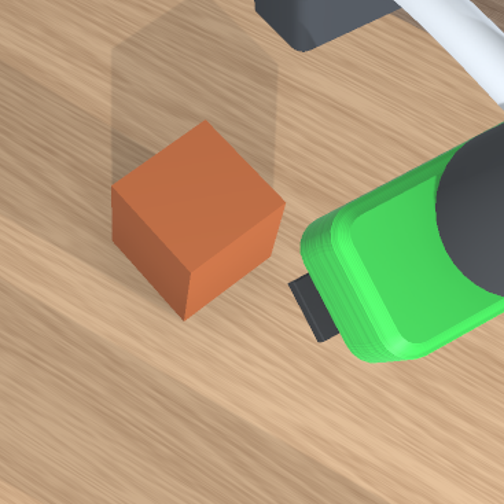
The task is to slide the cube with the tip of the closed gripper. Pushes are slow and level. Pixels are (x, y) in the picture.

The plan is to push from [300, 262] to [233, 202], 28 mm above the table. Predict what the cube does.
It slides, and turns counterclockwise by about 30° (seen from above).
